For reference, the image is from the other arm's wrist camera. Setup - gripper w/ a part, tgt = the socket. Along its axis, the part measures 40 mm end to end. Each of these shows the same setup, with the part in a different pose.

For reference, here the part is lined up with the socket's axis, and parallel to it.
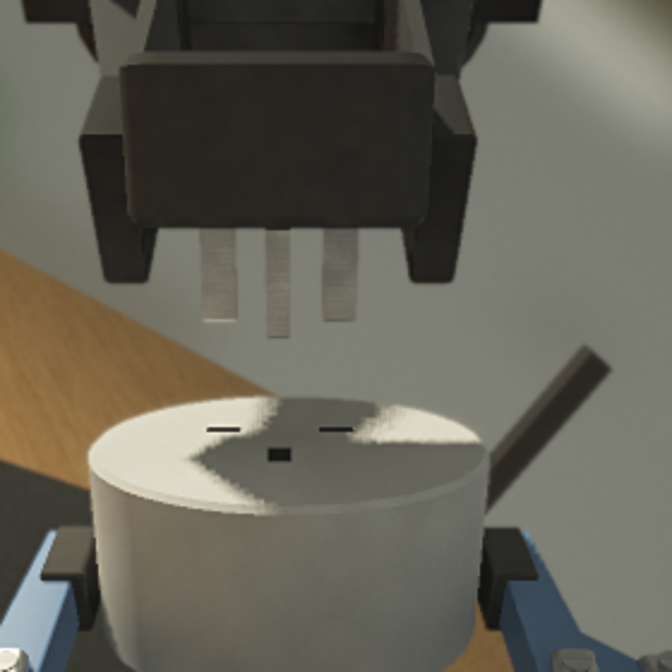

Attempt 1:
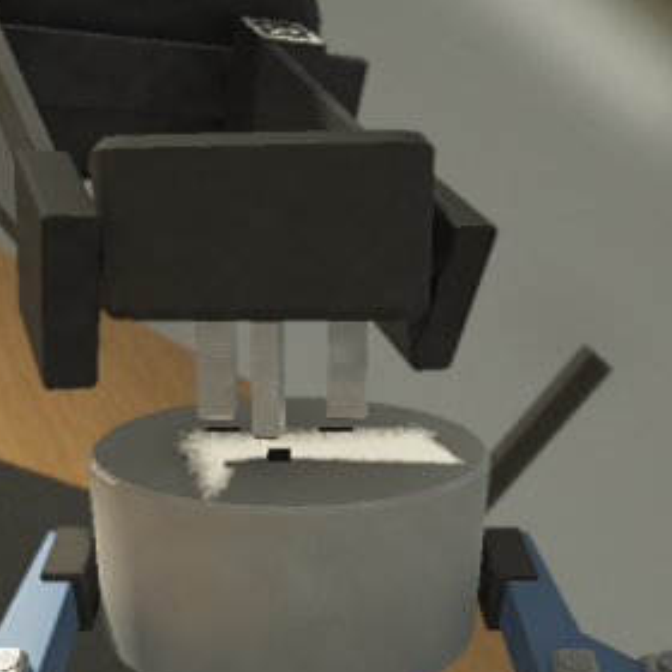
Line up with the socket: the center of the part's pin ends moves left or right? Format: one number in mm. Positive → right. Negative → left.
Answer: 0.7

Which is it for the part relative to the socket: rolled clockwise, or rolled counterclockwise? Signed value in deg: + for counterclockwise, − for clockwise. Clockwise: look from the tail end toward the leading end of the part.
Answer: -6

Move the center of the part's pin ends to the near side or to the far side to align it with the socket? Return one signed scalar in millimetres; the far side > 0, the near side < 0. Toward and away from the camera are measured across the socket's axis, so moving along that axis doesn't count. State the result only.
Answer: 19.8

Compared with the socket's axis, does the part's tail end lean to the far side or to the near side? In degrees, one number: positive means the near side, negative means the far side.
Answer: -6

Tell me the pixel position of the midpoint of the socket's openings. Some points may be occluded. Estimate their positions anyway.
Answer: x=279, y=442

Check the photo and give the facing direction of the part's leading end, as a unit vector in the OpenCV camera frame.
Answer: [0.00, 0.96, 0.29]

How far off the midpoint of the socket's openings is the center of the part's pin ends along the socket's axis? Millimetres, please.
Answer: 8.2 mm

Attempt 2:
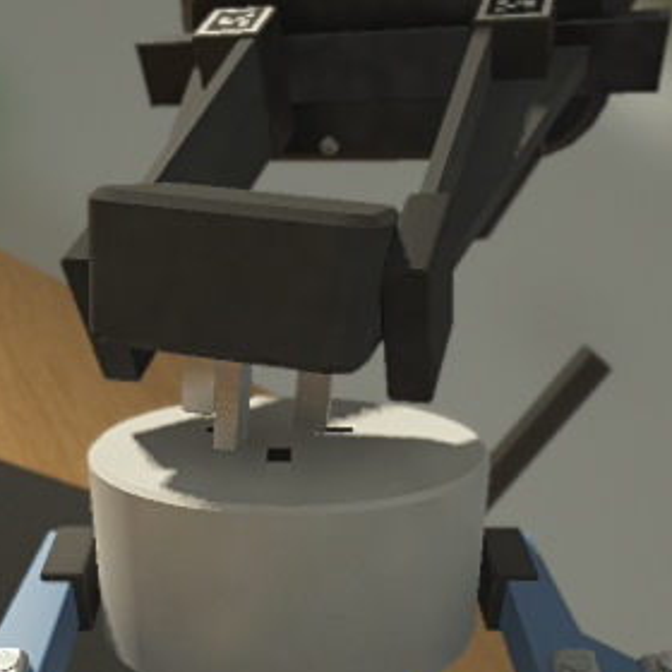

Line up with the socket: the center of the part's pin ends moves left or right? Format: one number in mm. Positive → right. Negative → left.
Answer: 6.9

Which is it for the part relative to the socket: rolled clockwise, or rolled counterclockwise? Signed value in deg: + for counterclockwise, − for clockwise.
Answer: -12

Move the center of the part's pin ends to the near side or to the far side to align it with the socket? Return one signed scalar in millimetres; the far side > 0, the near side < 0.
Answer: 1.3

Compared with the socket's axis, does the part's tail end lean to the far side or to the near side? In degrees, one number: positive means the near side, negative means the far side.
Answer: 2

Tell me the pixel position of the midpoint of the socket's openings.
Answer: x=279, y=442

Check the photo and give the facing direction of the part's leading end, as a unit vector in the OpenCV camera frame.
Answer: [-0.08, 0.91, 0.41]

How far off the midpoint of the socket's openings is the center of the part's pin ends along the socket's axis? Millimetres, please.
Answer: 2.2 mm
